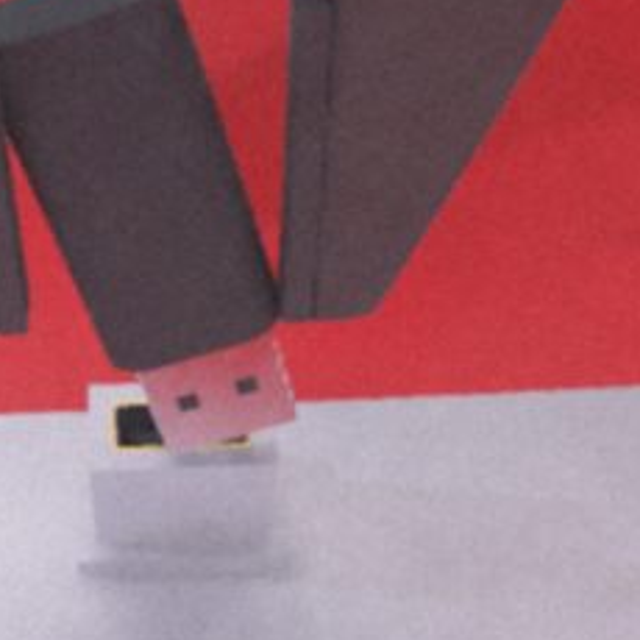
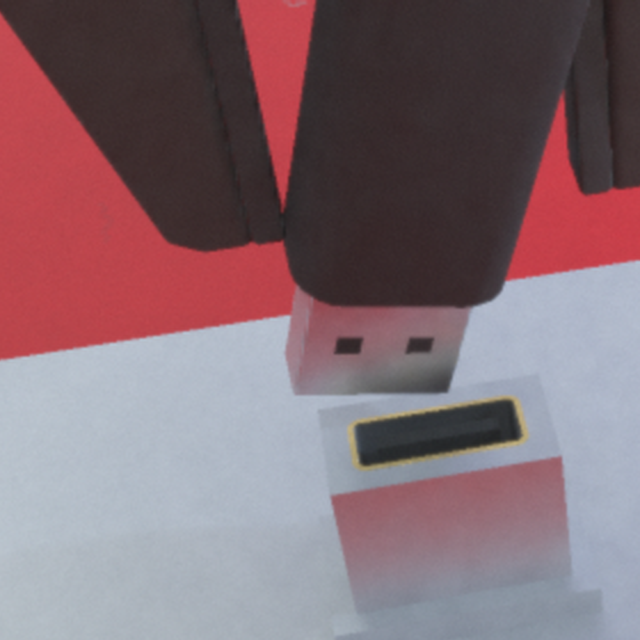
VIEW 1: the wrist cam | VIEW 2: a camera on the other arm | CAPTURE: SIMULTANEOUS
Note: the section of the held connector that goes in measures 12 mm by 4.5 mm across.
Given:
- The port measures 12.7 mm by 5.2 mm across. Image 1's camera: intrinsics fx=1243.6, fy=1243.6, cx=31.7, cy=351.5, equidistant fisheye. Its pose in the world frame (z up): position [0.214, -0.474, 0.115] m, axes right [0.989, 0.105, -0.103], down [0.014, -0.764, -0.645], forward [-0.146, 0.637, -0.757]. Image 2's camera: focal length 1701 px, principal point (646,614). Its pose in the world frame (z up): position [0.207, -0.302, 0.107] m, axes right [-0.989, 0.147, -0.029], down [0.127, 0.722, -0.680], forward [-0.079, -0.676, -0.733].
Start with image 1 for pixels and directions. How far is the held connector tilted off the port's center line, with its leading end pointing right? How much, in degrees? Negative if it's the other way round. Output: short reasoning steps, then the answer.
Leading end at (231,423)
30 mm back along its center line: (125,148)
If it were straight, that would be at (238,174)
The difference has a component of 114.1 px left
At about 13.36 px/mm, that's 114.1 / 13.36 = 8.5 mm
Its back end leans asin(8.5 / 30) = 16° that way, so its leading end points right
Final answer: +16
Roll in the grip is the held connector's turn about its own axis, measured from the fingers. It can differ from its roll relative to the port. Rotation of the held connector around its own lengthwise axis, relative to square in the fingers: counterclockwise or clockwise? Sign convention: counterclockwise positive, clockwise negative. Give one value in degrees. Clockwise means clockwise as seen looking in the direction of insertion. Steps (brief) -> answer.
Across its leading end, its midline runs from (169,441) to (295,405)
Square in the fingers, that would run from (168,439) to (295,407)
So it's rolled about 2° counterclockwise
Final answer: +2
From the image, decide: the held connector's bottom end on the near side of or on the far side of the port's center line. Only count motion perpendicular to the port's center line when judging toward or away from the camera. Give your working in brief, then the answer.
Image 1: leading end at (231,423), port at (181,423)
Image 2: leading end at (367,374), port at (437,432)
Let g be the gap along the axis, d the offset away from image 1's camera, and s the offset to the right in image 1
s ≈ 4.7 mm
In image 1 it looks 0.0 mm out along the axis: 0.6 g + 0.8 d - 0.03 s = 0.0
In image 2 it looks 5.1 mm out along the axis: 0.76 g - 0.65 d + 0.02 s = 5.1
Solving: g = 4.1 mm, d = -2.9 mm
Final answer: Near side
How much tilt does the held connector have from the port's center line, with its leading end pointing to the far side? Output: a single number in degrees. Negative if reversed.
-10
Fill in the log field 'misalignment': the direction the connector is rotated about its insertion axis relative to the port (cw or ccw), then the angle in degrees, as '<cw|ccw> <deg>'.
ccw 4
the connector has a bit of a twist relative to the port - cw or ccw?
ccw
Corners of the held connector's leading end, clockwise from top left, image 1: (167,424), (291,389), (299,421), (170,457)
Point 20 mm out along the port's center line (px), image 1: (178,278)
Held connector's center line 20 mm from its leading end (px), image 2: (412,174)
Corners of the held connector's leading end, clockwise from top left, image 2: (283,352), (437,352), (449,395), (293,397)
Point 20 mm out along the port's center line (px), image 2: (403,211)
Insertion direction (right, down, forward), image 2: [0.03, 0.68, 0.73]
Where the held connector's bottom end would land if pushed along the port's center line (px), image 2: (375,415)
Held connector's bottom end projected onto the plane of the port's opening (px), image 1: (230,449)
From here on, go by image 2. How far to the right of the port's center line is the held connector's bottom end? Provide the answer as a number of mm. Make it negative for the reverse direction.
-4.5
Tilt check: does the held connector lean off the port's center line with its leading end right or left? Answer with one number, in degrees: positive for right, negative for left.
-16
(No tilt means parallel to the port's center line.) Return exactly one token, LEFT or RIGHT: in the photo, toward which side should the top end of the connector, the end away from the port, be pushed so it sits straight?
LEFT
